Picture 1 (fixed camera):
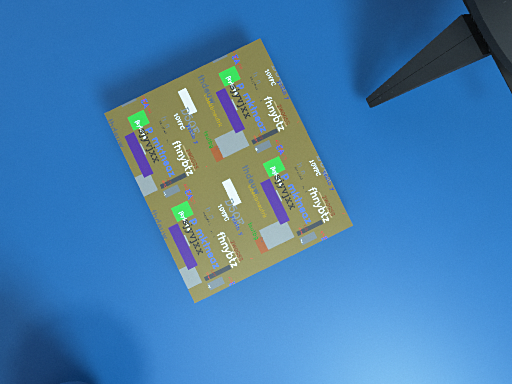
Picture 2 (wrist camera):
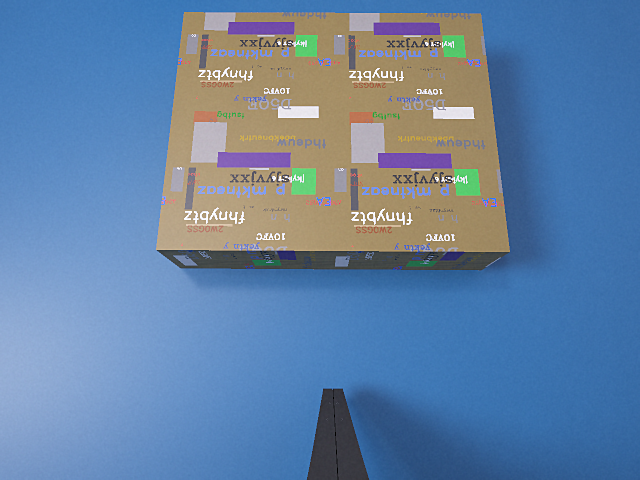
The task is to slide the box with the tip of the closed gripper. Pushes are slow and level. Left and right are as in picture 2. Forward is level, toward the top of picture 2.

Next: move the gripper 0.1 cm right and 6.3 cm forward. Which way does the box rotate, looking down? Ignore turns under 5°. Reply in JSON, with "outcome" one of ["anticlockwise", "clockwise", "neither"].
{"outcome": "neither"}

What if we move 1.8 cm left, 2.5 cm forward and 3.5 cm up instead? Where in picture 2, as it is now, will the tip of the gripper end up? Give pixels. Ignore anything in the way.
[271, 301]
